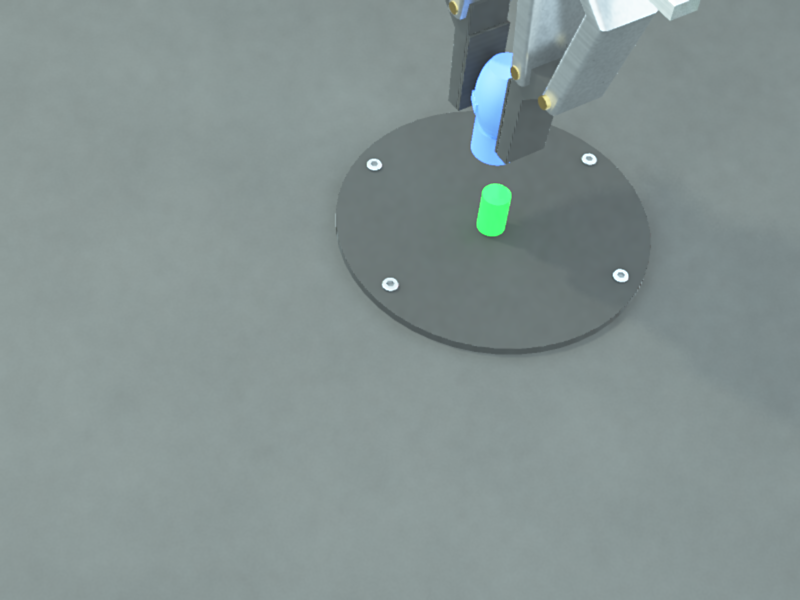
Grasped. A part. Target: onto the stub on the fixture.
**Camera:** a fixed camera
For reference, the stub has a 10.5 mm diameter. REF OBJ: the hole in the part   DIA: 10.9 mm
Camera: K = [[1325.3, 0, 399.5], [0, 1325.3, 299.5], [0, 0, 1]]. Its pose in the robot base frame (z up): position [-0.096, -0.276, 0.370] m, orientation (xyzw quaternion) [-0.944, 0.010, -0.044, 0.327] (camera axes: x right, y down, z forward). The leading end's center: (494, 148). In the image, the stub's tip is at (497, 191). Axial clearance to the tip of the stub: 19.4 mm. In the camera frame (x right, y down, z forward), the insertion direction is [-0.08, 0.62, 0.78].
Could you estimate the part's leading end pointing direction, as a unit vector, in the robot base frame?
[0.00, -0.01, -1.00]
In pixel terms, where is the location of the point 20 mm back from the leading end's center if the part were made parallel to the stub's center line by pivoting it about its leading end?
(502, 107)
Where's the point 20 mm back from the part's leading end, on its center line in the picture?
(502, 106)
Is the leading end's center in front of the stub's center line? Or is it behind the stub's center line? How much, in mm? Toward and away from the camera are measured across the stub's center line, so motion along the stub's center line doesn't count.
1 mm behind
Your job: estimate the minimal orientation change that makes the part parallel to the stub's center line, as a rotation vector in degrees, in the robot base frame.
[1, 0, 0]
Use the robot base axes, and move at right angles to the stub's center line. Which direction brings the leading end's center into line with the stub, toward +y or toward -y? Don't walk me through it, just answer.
-y
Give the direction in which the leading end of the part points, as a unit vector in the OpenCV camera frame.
[-0.08, 0.63, 0.77]
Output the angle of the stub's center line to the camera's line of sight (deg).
43.8
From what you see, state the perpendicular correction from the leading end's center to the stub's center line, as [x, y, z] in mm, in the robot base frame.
[3.4, -2.3, 0.0]
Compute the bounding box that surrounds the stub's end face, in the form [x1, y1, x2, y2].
[487, 184, 507, 199]
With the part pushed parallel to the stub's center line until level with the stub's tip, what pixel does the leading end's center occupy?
(487, 186)
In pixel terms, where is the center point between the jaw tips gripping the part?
(495, 123)
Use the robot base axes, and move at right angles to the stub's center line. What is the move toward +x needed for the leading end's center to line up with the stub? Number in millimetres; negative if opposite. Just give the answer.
3
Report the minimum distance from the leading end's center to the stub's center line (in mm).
4
